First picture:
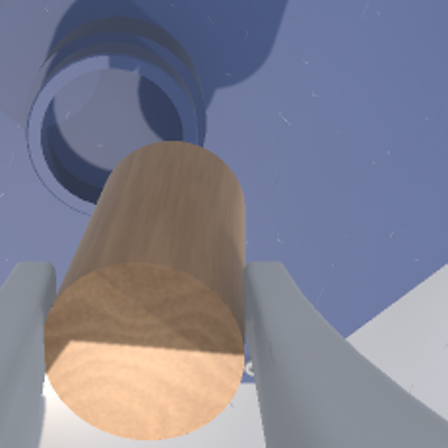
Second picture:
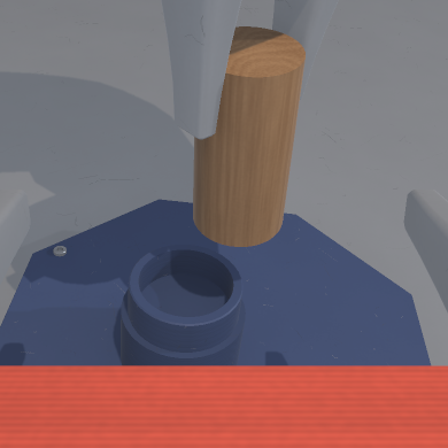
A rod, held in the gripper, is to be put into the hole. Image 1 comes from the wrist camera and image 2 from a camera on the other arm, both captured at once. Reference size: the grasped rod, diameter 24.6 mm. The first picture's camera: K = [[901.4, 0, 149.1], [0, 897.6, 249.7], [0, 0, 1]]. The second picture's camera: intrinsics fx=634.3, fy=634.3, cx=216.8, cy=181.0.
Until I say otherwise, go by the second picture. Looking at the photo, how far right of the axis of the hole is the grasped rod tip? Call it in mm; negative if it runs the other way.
12
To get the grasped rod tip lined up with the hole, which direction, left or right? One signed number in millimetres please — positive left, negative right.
12
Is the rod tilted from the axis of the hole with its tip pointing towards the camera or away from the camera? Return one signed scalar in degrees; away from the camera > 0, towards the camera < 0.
4
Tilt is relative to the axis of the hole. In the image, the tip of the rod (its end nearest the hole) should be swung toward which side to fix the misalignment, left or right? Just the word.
left
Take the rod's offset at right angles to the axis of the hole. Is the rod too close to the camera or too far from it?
Too far
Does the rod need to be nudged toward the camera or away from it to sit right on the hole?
Toward it
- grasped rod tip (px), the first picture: [172, 210]
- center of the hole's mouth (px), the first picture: [112, 139]
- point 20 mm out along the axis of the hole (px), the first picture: [105, 172]
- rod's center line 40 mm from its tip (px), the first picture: [149, 318]
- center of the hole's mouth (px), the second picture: [186, 281]
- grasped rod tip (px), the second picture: [237, 215]
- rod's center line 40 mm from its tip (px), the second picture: [247, 87]
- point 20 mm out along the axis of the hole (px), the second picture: [191, 227]
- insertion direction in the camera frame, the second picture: [-0.09, 0.81, 0.57]
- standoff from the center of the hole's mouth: 22 mm
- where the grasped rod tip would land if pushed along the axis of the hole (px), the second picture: [229, 275]
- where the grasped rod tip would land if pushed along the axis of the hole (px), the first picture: [172, 169]
